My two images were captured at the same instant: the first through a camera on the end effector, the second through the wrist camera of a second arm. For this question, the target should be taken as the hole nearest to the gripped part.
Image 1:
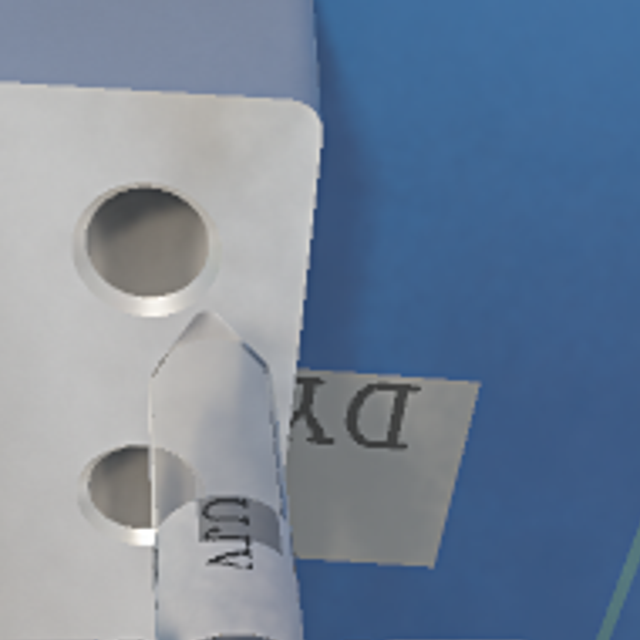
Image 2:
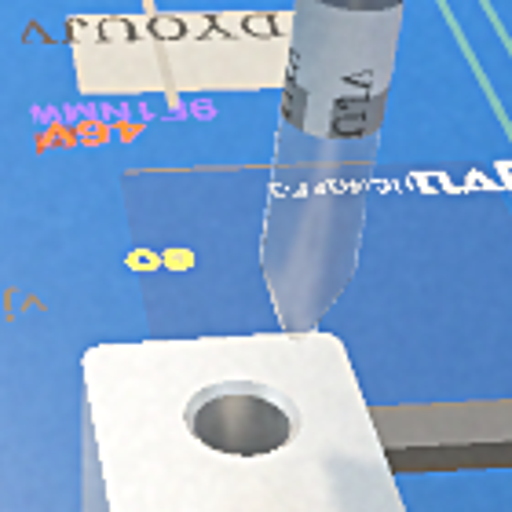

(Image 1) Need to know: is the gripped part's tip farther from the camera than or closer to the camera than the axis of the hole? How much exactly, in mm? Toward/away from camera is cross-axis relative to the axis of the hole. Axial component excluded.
Closer, 0.6 mm

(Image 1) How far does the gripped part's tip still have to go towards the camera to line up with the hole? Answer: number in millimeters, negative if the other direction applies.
-0.6

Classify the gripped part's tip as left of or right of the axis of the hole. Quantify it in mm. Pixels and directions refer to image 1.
Right, 6.5 mm

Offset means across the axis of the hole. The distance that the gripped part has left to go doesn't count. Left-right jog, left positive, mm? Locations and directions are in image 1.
6.5 mm

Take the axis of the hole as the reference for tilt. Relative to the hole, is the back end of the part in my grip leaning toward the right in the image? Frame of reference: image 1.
Yes

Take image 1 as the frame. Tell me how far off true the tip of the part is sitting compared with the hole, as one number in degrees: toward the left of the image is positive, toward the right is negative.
3°

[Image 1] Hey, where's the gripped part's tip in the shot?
x=206, y=324

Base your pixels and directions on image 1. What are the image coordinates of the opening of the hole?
x=147, y=251

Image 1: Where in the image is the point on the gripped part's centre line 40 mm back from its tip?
x=226, y=597

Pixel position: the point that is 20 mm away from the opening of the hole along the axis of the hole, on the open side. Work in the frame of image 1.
x=140, y=365

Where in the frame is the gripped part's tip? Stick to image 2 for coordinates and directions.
x=295, y=334

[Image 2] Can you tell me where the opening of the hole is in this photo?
x=242, y=417

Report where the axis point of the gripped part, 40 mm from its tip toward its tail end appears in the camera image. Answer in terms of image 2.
x=339, y=68

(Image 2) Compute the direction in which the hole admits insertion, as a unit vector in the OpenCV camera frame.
[-0.04, 0.80, 0.60]

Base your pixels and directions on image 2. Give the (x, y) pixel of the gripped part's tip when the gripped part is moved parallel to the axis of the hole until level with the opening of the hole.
x=288, y=411

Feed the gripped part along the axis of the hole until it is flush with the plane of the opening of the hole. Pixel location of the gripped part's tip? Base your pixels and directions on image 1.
x=207, y=250
